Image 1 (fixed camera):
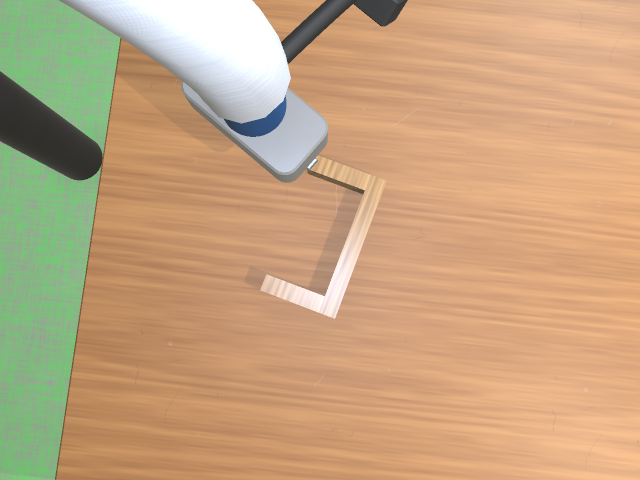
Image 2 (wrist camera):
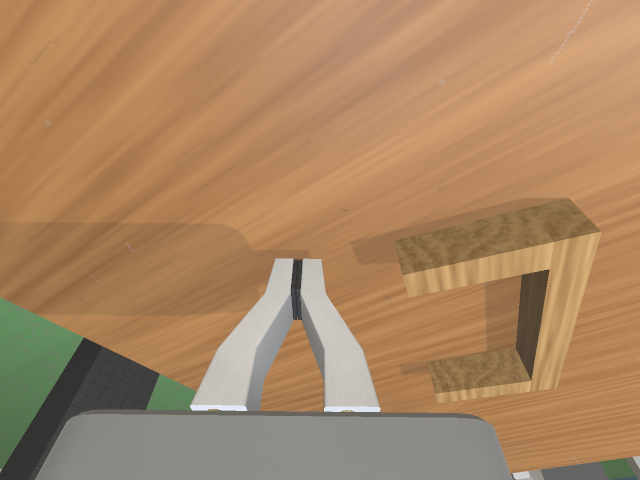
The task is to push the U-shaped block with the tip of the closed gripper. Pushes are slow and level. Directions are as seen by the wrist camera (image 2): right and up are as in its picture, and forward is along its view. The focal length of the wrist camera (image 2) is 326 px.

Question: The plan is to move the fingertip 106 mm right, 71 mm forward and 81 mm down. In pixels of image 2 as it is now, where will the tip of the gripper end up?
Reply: (464, 384)

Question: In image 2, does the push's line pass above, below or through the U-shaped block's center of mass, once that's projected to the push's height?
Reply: Below it

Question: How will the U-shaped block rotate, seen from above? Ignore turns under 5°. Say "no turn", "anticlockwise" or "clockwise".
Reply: anticlockwise
